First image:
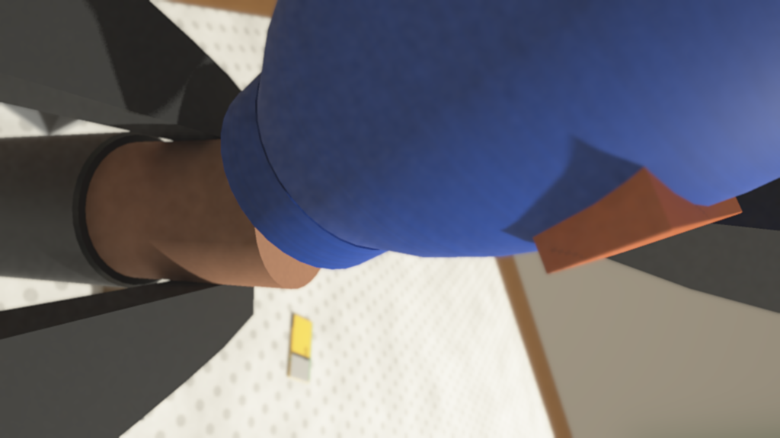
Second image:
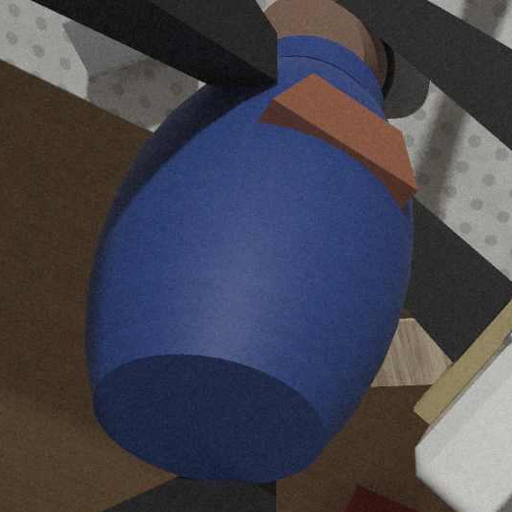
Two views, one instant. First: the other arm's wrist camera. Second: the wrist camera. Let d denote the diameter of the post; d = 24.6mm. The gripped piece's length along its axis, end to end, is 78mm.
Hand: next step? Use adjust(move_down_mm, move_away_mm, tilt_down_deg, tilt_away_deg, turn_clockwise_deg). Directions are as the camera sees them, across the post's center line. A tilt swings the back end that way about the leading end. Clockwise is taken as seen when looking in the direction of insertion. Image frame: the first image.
adjust(6.3, 8.3, 23, 21, 0)
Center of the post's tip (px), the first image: (299, 213)
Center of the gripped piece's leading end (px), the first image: (315, 172)
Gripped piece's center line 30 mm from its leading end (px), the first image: (480, 57)
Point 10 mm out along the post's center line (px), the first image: (355, 214)
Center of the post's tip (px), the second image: (306, 54)
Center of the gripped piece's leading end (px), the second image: (313, 102)
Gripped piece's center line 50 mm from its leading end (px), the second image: (260, 270)
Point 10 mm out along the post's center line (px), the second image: (293, 50)
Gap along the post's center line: 7.5 mm
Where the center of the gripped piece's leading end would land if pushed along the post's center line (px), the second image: (322, 103)
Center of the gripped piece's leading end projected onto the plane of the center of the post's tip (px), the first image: (270, 172)
